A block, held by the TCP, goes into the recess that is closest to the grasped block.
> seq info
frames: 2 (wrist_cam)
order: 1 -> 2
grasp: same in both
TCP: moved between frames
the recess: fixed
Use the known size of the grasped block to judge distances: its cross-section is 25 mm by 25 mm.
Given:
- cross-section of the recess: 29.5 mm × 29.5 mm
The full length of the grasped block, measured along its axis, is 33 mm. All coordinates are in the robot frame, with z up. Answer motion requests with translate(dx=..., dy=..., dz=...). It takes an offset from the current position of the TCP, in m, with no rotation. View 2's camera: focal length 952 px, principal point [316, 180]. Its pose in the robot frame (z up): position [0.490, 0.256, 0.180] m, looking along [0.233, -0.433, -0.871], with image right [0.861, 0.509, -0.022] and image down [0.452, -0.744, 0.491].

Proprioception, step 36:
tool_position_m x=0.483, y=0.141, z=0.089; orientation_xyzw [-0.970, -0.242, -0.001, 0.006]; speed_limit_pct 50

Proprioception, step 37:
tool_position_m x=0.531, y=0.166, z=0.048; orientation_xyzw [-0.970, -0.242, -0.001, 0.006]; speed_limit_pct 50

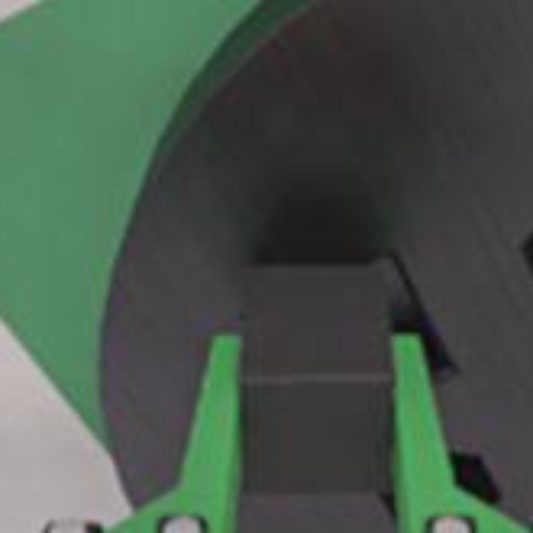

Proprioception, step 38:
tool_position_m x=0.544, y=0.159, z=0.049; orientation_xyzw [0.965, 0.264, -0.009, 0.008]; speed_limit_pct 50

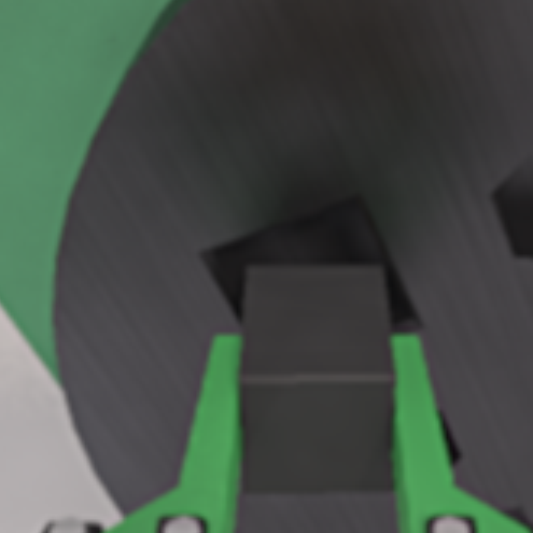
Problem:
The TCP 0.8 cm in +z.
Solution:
translate(dx=0.000, dy=0.000, dz=0.008)
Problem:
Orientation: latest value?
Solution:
[0.965, 0.264, -0.009, 0.008]
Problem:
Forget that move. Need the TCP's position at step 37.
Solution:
x=0.531, y=0.166, z=0.048
